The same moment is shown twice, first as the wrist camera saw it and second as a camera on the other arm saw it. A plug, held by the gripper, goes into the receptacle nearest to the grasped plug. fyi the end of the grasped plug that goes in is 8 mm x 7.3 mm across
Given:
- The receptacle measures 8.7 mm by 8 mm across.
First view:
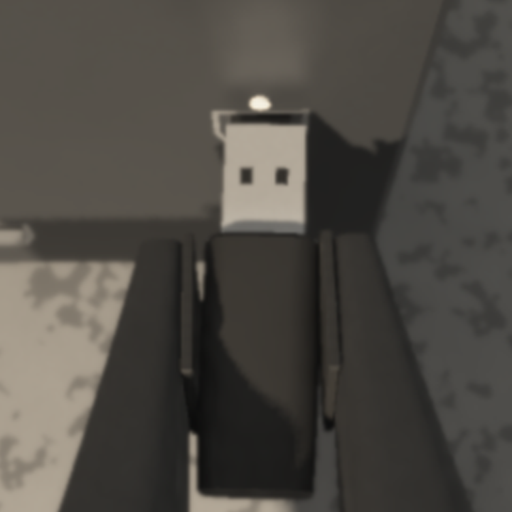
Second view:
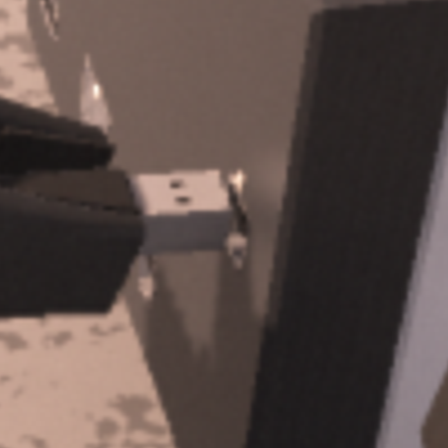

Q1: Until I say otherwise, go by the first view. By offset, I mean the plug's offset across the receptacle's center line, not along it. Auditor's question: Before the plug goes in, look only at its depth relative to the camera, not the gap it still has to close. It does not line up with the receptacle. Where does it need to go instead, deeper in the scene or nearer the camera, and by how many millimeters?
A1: Deeper in the scene, 2.6 mm

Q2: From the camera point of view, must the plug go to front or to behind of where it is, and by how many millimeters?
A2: To behind, 2.6 mm

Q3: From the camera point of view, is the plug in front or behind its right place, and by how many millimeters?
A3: In front, 2.6 mm
